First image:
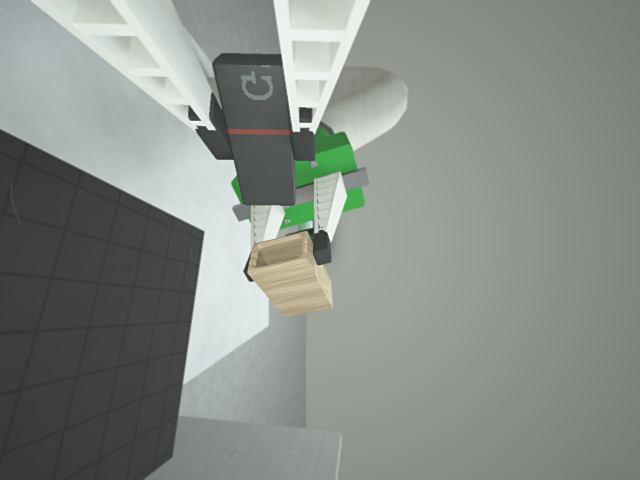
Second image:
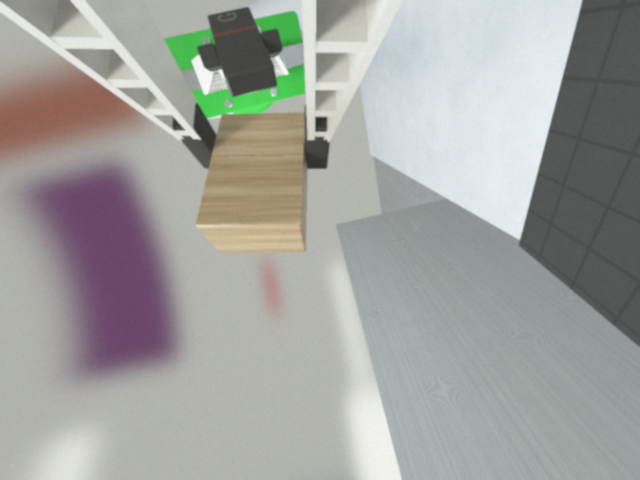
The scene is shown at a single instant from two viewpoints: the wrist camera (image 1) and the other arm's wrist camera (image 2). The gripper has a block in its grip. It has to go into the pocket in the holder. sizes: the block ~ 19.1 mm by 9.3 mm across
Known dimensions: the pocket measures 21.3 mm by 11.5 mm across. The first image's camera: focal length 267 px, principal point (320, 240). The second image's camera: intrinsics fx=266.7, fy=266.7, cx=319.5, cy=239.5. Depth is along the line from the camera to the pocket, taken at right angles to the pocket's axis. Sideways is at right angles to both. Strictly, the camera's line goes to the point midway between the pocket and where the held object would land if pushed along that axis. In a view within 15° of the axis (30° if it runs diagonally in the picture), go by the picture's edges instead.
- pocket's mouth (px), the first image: (277, 250)
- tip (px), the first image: (270, 199)
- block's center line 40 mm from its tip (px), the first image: (255, 79)
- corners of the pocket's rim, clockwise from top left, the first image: (257, 246), (300, 235), (300, 255), (253, 265)
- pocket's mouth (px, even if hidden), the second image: (268, 133)
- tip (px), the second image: (252, 82)
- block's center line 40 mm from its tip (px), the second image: (233, 28)
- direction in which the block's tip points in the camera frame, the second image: [0.32, 0.85, -0.42]
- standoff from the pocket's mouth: 25 mm
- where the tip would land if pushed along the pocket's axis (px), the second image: (244, 127)
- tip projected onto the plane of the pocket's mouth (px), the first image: (294, 242)
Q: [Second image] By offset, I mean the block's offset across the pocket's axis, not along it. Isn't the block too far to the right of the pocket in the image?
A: No
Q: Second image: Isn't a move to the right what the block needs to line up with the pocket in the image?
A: Yes
